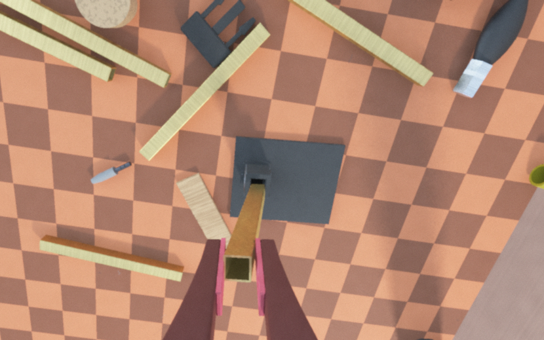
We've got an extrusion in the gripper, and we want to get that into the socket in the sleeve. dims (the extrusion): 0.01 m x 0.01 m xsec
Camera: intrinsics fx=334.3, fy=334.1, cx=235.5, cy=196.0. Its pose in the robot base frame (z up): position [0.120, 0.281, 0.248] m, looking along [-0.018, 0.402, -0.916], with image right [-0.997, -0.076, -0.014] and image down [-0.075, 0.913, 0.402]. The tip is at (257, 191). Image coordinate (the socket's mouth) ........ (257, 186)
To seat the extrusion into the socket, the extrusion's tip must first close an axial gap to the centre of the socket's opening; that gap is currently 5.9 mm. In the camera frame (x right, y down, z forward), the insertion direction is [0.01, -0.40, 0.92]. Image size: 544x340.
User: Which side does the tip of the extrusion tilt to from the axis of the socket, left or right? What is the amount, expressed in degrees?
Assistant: Right, 5°

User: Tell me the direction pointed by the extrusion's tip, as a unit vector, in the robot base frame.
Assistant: [-0.12, 0.16, -0.98]

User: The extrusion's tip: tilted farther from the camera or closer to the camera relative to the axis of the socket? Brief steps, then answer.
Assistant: Tip at (257, 191)
50 mm back along its center line: (252, 211)
If it were straight, that would be at (262, 225)
The difference has a component of 14.4 px closer to the camera
At about 1.59 px/mm, that's 14.4 / 1.59 = 9.1 mm
Its tail end leans asin(9.1 / 50) = 10° that way, so its tip points farther from the camera
Final answer: Farther

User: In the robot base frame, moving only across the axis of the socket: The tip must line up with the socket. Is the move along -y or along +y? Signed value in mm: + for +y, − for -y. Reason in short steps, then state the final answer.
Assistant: Move right ≈ 0.3 mm, along [-0.98, -0.21, 0.00]
Move farther from the camera ≈ -1.6 mm, along [-0.21, 0.98, 0.00]
y: 0.3 × -0.21 + -1.6 × 0.98 = -1.6 mm
Final answer: -1.6

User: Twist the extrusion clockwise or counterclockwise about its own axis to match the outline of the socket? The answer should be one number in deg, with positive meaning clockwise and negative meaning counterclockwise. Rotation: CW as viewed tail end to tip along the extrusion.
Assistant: 5

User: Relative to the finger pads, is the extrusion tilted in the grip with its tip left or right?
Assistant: Right

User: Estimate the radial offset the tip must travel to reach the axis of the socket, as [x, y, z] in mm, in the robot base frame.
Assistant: [0.0, -1.6, 0.0]

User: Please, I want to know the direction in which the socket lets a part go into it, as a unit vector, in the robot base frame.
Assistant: [0.00, 0.00, -1.00]

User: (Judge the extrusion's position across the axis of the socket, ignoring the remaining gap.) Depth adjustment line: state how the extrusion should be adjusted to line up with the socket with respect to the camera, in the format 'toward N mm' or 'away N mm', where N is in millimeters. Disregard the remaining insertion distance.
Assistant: toward 1.6 mm

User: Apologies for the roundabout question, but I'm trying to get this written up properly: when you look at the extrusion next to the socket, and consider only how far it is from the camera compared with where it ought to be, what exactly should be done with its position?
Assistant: Move it closer to the camera
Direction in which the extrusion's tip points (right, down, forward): [0.12, -0.24, 0.96]
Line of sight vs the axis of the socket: 22°
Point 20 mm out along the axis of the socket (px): (259, 197)
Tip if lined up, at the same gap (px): (258, 189)
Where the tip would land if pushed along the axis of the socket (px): (257, 188)
